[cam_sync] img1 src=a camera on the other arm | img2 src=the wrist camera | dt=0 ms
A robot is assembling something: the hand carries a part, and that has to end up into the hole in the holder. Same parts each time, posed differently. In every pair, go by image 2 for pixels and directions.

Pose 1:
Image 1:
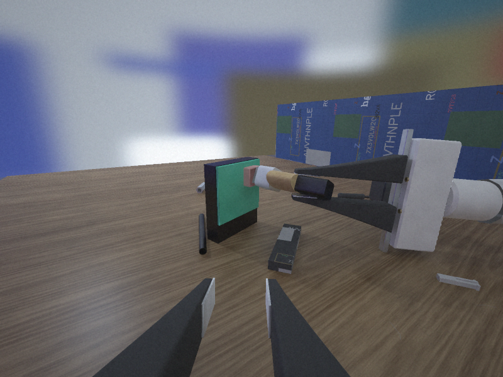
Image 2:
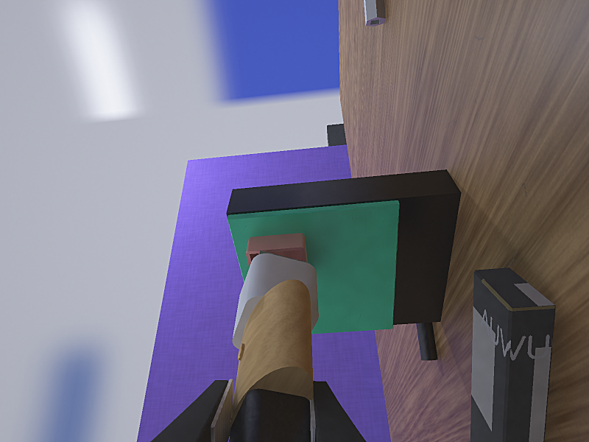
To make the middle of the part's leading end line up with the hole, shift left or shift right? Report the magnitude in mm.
right, 0.3 mm
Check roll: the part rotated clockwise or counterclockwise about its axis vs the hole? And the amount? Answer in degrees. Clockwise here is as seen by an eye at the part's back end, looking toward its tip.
clockwise, 24.5°
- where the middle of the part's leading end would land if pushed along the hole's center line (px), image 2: x=278, y=267

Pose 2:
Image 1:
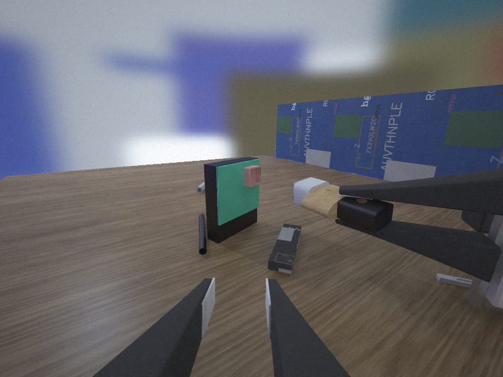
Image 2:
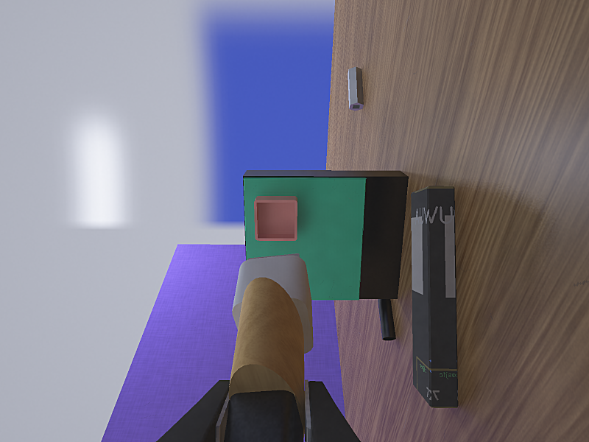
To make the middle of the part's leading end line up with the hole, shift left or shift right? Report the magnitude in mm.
left, 4.3 mm
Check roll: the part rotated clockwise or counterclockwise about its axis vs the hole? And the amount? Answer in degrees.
counterclockwise, 7.8°
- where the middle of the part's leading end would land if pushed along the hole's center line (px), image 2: x=283, y=225

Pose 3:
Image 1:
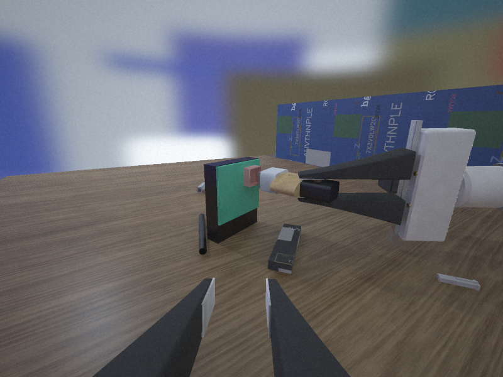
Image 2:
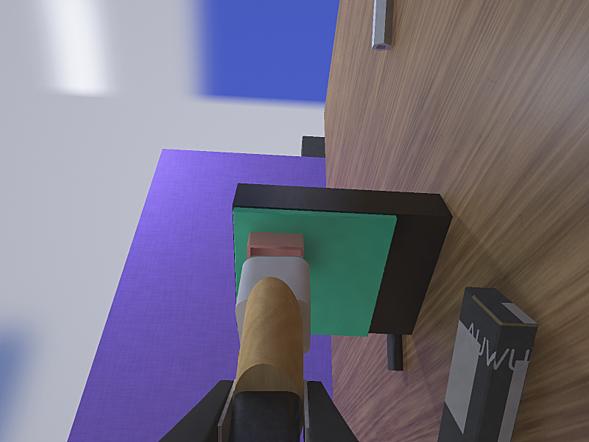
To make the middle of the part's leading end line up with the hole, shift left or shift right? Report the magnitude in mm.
left, 1.4 mm
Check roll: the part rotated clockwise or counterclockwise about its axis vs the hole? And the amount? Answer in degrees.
counterclockwise, 4.1°
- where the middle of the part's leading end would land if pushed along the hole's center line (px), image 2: x=278, y=259

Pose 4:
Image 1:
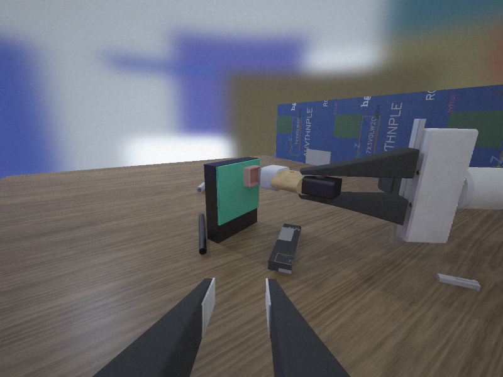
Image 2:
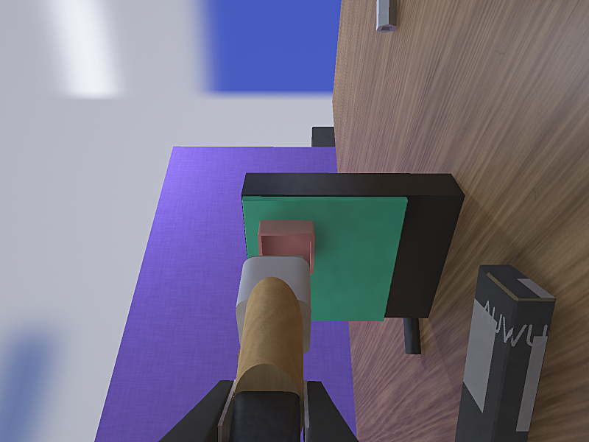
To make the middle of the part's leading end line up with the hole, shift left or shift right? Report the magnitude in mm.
right, 3.2 mm
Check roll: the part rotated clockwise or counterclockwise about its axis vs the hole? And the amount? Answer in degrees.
0.0°
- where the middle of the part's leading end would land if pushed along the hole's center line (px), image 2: x=278, y=254

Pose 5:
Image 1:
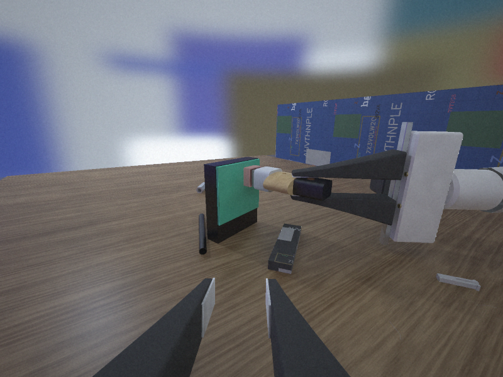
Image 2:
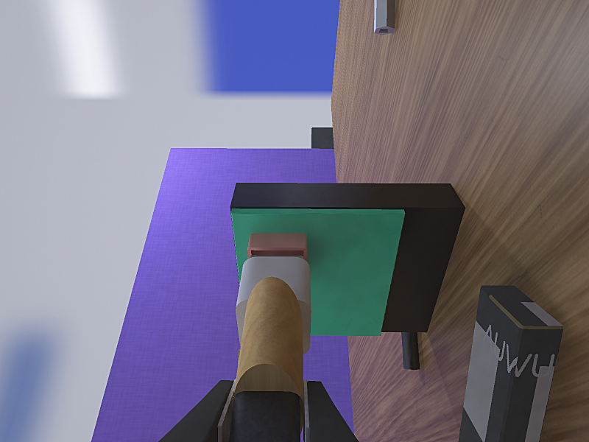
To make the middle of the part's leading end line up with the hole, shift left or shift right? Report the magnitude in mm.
0.0 mm
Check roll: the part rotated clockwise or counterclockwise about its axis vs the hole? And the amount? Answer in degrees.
0.0°
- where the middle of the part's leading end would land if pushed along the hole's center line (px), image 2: x=278, y=269

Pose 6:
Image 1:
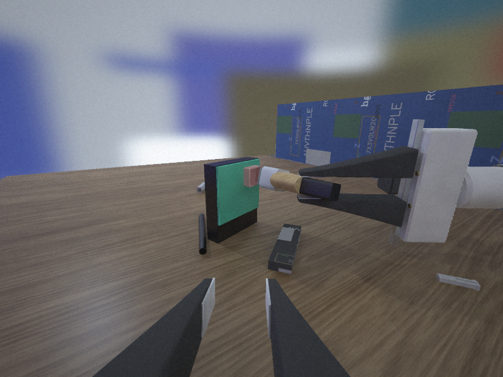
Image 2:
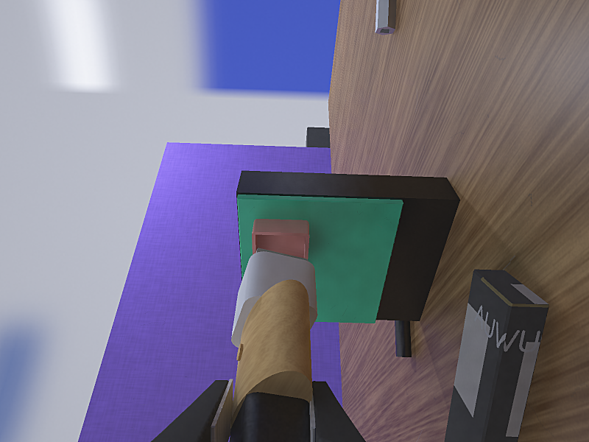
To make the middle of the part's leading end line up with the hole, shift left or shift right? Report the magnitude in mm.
right, 1.4 mm
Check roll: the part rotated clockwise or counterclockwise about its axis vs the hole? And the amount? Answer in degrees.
clockwise, 15.4°
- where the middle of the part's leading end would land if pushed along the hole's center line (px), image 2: x=277, y=251
